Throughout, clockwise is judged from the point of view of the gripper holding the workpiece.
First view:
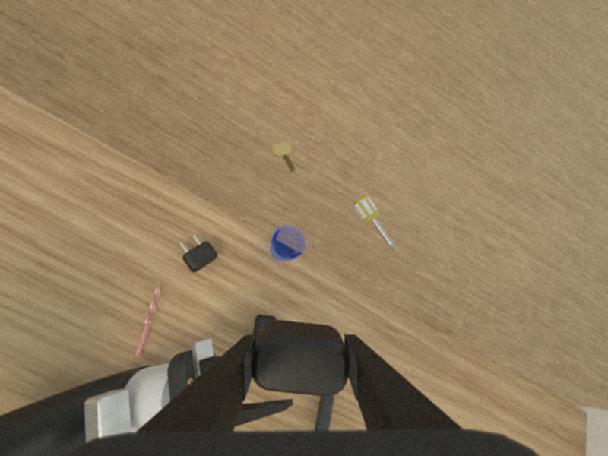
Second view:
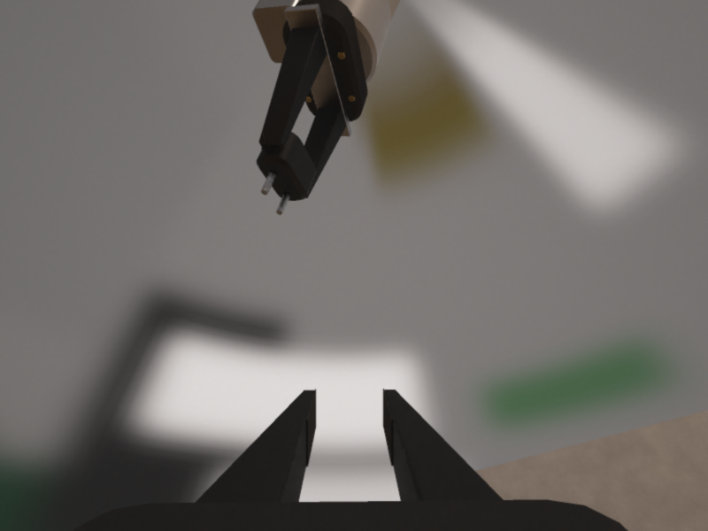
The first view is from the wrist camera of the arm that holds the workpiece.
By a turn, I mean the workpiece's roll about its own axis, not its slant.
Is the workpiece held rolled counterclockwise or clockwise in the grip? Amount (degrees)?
6° clockwise
